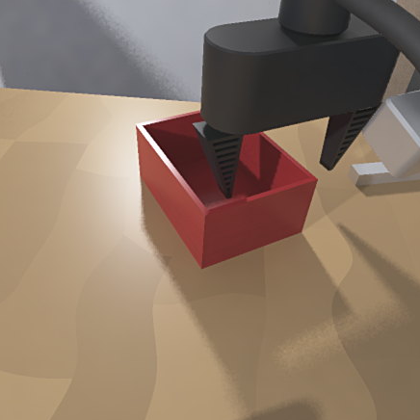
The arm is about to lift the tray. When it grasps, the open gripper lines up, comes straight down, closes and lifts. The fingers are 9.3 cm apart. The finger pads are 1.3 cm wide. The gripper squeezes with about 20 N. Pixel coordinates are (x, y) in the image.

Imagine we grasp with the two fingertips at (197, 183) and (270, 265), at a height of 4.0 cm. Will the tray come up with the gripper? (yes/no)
yes
